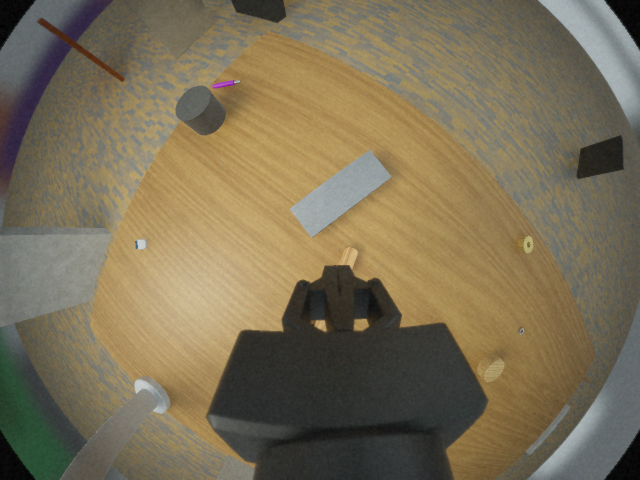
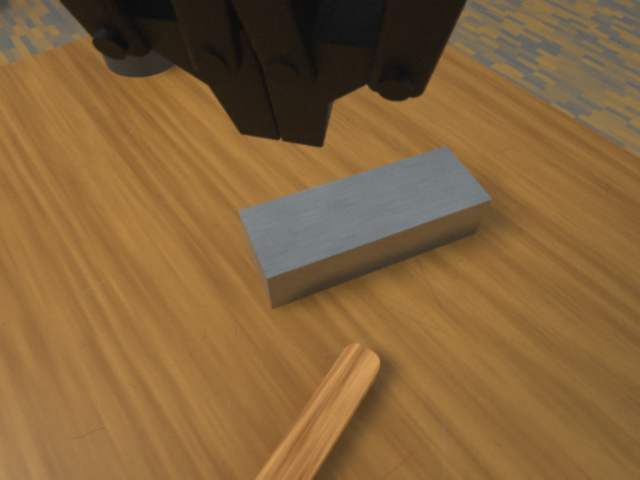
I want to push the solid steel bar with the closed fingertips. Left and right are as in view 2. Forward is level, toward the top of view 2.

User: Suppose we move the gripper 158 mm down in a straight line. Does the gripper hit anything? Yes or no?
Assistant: Yes
